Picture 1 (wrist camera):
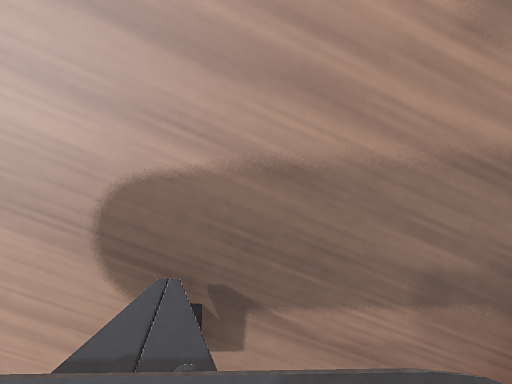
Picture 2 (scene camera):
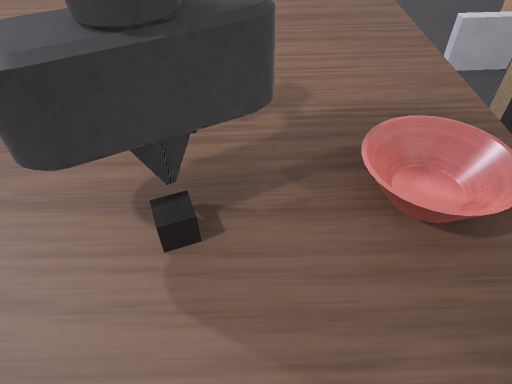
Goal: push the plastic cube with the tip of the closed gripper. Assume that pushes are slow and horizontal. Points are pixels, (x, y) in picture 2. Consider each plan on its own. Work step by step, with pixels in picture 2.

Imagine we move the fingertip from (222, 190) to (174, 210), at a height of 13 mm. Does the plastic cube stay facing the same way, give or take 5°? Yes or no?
Center of mass: (175, 221)
Looking along the push, its line passes 9 mm right of the center of mass.
Pushing on the right turns it counterclockwise.
Answer: No

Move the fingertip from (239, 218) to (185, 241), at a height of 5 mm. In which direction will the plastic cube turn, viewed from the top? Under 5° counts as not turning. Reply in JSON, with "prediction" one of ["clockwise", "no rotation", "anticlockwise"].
Center of mass: (175, 221)
Looking along the push, its line passes 13 mm left of the center of mass.
Pushing on the left turns it clockwise.
Answer: {"prediction": "clockwise"}

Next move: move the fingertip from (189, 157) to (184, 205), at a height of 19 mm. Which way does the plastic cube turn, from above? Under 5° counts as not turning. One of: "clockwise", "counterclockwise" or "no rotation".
Center of mass: (175, 221)
Looking along the push, its line passes 6 mm left of the center of mass.
Pushing on the left turns it clockwise.
Answer: clockwise

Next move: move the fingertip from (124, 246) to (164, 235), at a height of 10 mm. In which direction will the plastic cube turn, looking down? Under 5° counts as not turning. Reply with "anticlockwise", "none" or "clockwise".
Center of mass: (175, 221)
Looking along the push, its line passes 6 mm right of the center of mass.
Pushing on the right turns it counterclockwise.
Answer: anticlockwise

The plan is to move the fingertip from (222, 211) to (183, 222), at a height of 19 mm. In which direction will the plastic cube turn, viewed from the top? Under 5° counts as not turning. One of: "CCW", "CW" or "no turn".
Center of mass: (175, 221)
Looking along the push, its line passes 9 mm left of the center of mass.
Pushing on the left turns it clockwise.
Answer: CW
